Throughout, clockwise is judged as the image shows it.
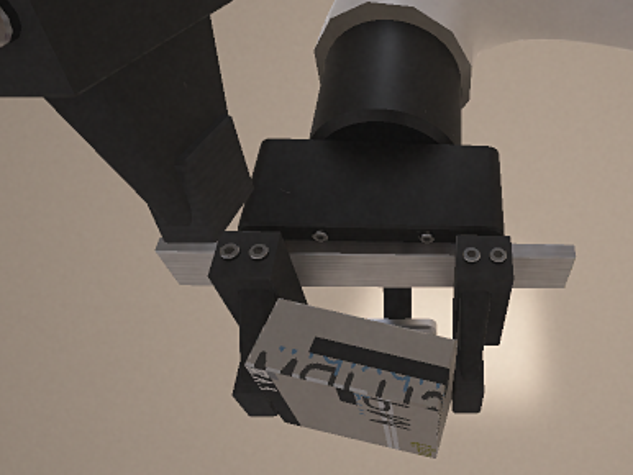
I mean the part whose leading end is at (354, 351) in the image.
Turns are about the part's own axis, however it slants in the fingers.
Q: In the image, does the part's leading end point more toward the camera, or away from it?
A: Toward

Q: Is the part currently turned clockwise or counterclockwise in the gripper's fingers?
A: Clockwise
